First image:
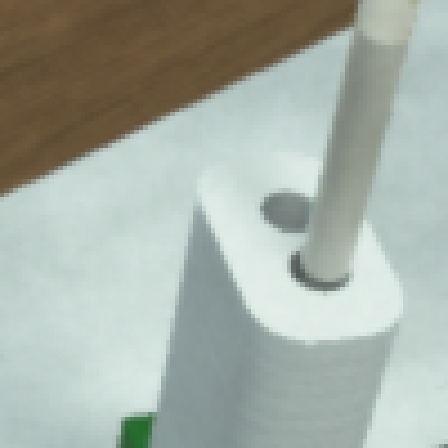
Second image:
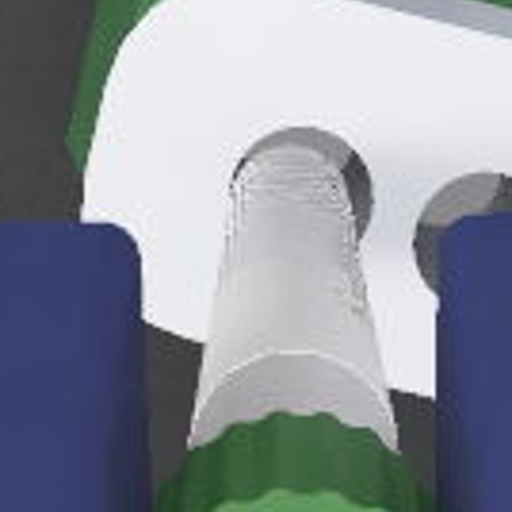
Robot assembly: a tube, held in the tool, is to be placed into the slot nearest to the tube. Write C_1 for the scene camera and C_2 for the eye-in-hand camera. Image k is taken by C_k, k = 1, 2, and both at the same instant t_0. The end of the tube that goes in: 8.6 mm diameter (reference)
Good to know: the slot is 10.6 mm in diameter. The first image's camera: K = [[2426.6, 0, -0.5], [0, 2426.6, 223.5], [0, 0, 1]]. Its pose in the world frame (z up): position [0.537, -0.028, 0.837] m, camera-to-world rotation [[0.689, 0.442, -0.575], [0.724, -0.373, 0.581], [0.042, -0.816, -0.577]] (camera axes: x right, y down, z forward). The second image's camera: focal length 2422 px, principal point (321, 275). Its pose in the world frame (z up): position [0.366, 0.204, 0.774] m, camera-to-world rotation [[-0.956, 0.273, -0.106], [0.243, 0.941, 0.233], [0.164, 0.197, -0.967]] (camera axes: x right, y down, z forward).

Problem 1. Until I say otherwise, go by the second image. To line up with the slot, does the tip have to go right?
Yes
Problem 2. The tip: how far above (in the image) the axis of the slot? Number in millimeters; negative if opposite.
0
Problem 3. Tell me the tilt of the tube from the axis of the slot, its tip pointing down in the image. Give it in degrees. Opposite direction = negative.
0
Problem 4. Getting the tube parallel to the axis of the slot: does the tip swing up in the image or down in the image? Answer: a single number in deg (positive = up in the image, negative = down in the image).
0
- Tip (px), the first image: (324, 265)
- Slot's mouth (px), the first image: (319, 269)
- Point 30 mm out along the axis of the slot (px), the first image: (353, 133)
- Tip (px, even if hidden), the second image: (289, 202)
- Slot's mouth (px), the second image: (301, 198)
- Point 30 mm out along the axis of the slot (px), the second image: (305, 264)
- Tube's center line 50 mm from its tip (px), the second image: (291, 333)
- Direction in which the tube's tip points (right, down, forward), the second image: [-0.02, -0.16, 0.99]
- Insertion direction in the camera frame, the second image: [-0.02, -0.16, 0.99]
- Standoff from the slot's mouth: 2 mm
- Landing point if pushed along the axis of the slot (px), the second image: (289, 199)
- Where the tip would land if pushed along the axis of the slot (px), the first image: (323, 272)
